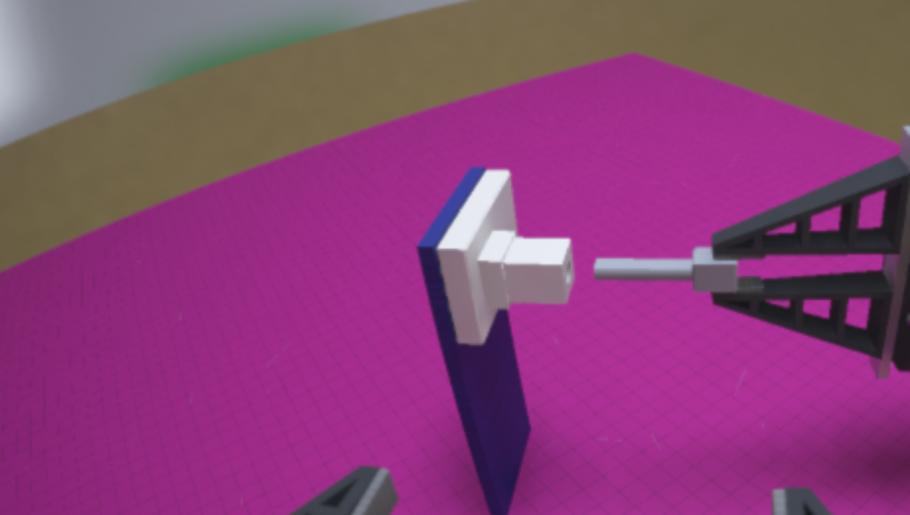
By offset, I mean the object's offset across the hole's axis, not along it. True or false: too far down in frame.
False

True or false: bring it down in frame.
True

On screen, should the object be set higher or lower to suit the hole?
lower
